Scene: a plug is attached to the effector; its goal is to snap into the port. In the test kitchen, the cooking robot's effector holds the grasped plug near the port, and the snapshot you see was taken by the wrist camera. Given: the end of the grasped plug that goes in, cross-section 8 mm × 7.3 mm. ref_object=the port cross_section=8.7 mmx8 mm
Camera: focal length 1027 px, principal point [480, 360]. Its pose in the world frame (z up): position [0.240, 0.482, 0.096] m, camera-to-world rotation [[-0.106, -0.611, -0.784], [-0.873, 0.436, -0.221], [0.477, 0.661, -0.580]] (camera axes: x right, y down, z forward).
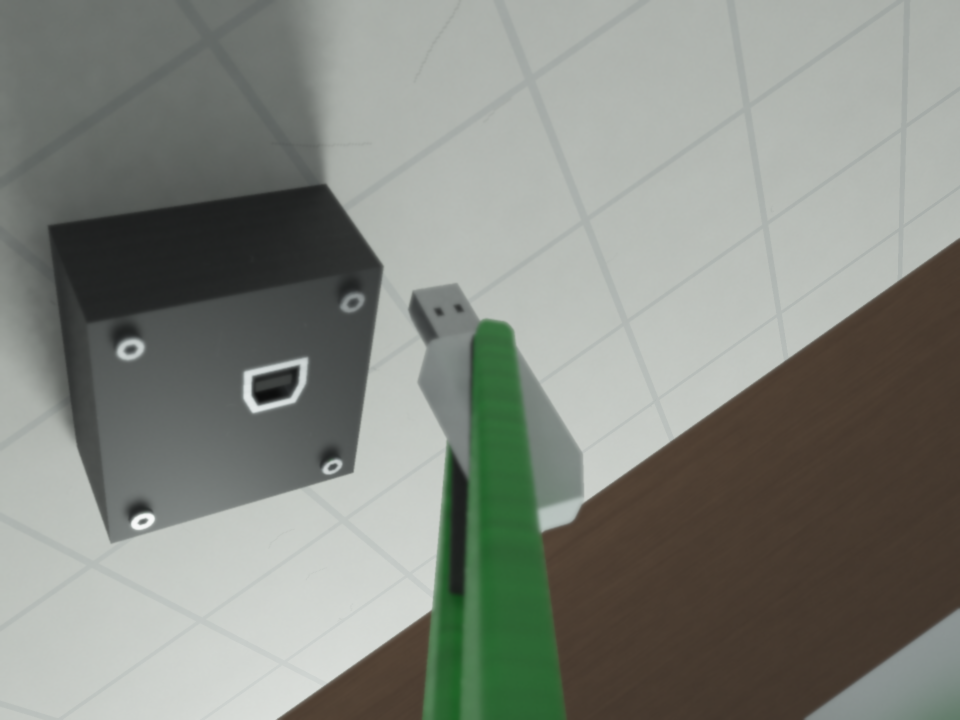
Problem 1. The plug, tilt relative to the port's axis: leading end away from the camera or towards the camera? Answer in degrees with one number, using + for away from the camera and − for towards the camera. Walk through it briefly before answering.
If it were straight, the plug would be seen about 50° from end-on
It's seen about 53° from end-on
Its back end leans 53 - 50 = 3° away from the camera, so its leading end points towards the camera
So: -3

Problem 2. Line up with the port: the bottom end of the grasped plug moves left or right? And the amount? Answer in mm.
29.3 mm left

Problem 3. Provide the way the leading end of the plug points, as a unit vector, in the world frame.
[0.06, -0.07, -1.00]

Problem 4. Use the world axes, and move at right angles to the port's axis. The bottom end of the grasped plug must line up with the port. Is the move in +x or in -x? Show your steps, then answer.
Move right ≈ -29.3 mm, along [0.15, -0.99, 0.00]
Move away from the camera ≈ 6.1 mm, along [-0.99, -0.15, 0.00]
x: -29.3 × 0.15 + 6.1 × -0.99 = -10.4 mm
So: -x

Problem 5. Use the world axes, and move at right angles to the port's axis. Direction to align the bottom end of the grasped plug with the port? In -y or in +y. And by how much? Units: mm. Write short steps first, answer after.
Move right ≈ -29.3 mm, along [0.15, -0.99, 0.00]
Move away from the camera ≈ 6.1 mm, along [-0.99, -0.15, 0.00]
y: -29.3 × -0.99 + 6.1 × -0.15 = 28.1 mm
So: 28.1 mm +y

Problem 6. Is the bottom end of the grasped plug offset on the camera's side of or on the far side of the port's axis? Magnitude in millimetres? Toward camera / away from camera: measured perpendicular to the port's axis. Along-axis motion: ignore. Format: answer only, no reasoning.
6.1 mm to the camera's side

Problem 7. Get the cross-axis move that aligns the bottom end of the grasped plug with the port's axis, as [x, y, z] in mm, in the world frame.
[-10.6, 28.1, 0.0]

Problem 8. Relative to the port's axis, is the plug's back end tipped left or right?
left

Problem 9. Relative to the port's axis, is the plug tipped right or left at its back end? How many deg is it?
4 degrees left

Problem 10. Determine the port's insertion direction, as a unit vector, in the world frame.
[0.00, 0.00, -1.00]

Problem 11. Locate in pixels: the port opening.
[275, 386]

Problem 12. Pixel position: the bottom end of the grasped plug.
[430, 301]

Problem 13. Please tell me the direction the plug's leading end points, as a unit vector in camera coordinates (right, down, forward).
[-0.42, -0.72, 0.54]

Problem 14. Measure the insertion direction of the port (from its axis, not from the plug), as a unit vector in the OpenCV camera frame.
[-0.48, -0.66, 0.58]

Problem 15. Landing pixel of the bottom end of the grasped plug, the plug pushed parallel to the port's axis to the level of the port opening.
[411, 275]

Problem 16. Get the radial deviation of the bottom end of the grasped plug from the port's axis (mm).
30.0
